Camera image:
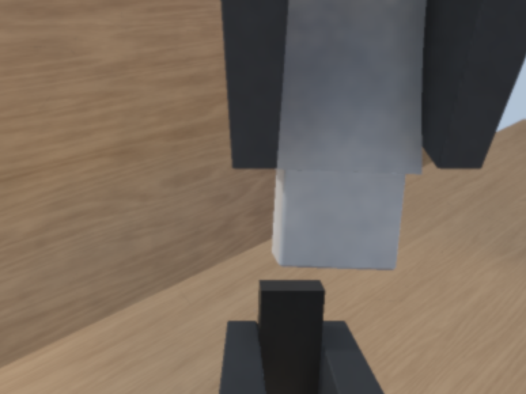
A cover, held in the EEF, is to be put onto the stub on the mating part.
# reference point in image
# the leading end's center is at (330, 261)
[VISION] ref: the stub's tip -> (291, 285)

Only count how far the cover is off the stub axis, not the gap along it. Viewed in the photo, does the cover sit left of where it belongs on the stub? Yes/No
No
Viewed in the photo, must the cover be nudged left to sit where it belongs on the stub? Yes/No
Yes
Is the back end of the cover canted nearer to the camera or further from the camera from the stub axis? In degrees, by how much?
8° further
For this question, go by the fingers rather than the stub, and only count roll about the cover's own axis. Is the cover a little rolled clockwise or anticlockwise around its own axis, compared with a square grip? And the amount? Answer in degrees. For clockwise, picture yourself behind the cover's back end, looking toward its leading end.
0°
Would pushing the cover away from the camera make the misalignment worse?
No
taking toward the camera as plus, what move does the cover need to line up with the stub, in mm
-11.9 mm
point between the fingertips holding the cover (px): (341, 132)
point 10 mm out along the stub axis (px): (294, 224)
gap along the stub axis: 8.4 mm
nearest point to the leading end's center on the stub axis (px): (293, 234)
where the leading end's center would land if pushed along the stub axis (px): (326, 318)
